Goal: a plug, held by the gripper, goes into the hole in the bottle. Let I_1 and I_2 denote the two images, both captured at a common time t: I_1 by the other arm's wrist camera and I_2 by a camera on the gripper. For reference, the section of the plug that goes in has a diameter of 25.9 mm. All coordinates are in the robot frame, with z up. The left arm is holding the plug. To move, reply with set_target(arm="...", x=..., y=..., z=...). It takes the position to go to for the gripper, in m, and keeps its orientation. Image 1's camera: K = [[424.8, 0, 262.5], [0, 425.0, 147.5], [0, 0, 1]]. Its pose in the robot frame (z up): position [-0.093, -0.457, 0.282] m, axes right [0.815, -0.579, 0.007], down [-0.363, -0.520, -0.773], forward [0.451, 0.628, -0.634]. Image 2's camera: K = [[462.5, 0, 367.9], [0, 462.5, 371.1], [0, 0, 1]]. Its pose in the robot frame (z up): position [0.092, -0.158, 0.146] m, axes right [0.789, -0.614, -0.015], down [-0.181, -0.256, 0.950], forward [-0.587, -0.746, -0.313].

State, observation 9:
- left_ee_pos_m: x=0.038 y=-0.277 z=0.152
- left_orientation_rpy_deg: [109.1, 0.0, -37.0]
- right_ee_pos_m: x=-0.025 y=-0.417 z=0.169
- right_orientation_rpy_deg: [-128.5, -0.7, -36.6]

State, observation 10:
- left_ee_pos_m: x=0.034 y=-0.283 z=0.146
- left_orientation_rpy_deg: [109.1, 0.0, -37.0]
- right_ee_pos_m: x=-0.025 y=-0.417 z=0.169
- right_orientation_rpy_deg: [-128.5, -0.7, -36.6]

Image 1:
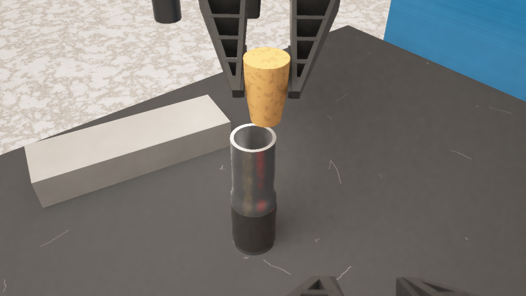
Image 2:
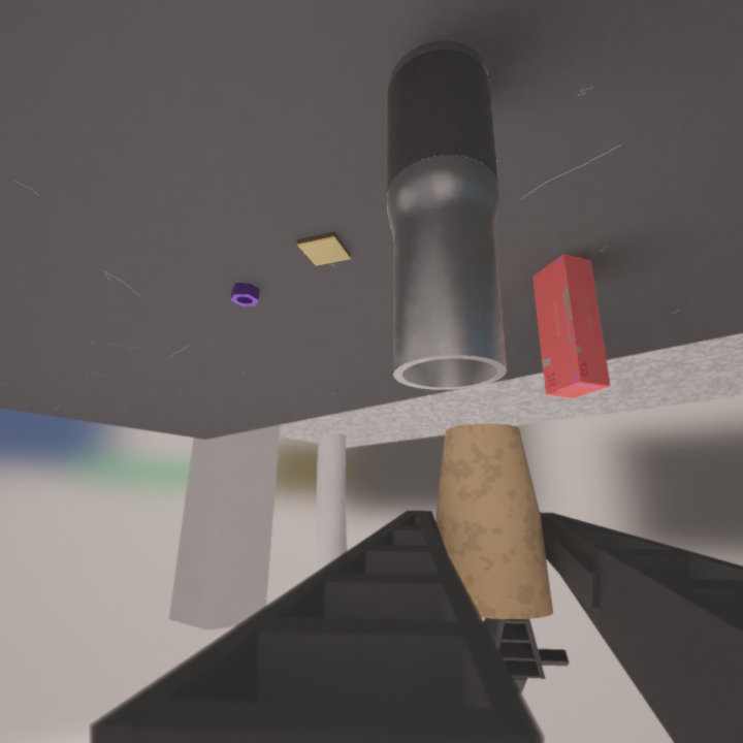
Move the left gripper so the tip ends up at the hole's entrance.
set_target(arm="left", x=0.028, y=-0.278, z=0.130)
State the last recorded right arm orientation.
[-128.5, -0.7, -36.6]
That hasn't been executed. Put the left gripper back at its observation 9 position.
set_target(arm="left", x=0.038, y=-0.277, z=0.152)
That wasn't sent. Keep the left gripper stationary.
set_target(arm="left", x=0.034, y=-0.283, z=0.146)
